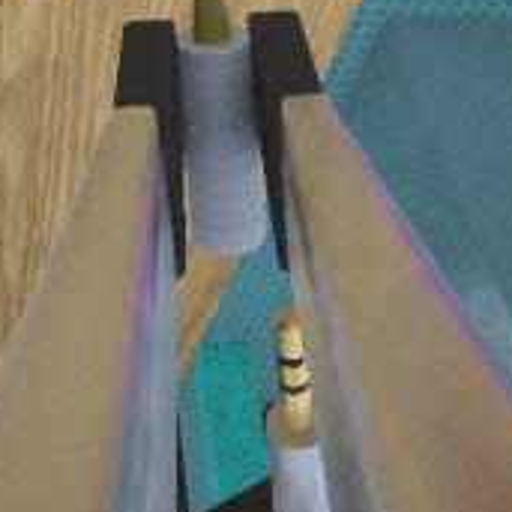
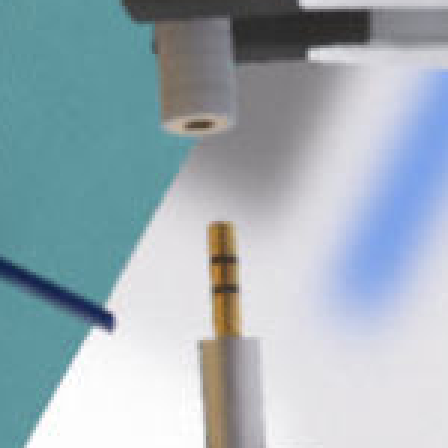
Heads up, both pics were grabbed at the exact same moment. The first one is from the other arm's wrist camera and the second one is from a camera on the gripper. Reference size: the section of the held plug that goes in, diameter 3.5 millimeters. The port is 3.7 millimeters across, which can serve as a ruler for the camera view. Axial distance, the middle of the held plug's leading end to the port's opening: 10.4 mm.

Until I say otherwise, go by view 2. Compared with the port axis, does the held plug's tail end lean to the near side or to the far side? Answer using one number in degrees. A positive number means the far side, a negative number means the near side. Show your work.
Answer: If it were straight, the held plug would be seen about 80° from end-on
It's seen about 80° from end-on
Its tail end leans 80 - 80 = 0°
Final answer: 0
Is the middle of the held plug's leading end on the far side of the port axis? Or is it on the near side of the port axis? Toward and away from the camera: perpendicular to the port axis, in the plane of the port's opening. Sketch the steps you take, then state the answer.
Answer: View 2: leading end at [221, 222], port at [199, 125]
View 1: leading end at [288, 315], port at [228, 232]
Let g be the gap along the axis, d the offset away from view 2's camera, and s the offset to the right in view 2
s ≈ 1.9 mm
In view 2 it looks 11.7 mm out along the axis: 0.96 g + 0.28 d = 11.7
In view 1 it looks 6.1 mm across the axis (right is positive): 0.99 d + 0.16 s = 6.1
Solving: g = 10.5 mm, d = 5.9 mm
Final answer: far side
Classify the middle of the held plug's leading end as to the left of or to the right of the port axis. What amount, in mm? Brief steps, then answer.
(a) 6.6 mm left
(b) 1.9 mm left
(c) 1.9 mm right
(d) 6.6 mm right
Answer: Leading end at [221, 222], port at [199, 125]
Gap along the axis ≈ 10.4 mm
Pushed straight in, it lands at [215, 138]
Its miss has a component of 15.7 px right
Scale that way ≈ 8.46 px/mm
Offset = 15.7 / 8.46 = 1.9 mm
Final answer: c
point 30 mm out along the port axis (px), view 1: [248, 459]
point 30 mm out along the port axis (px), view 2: [215, 388]
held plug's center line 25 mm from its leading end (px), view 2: [234, 433]
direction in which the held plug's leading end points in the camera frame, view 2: [-0.05, -0.99, 0.13]
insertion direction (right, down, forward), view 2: [-0.05, -0.99, 0.13]
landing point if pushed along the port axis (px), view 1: [282, 233]
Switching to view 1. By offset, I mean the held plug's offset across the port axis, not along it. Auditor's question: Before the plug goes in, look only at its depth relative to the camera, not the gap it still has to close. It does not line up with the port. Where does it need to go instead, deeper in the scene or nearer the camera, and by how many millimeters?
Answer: Deeper in the scene, 0.7 mm
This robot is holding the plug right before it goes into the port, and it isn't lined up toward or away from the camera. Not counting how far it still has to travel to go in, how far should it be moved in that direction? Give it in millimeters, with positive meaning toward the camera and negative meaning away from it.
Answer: -0.7 mm
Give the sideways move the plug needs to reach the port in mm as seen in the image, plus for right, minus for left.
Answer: -6.1 mm
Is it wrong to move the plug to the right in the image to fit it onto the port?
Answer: Yes
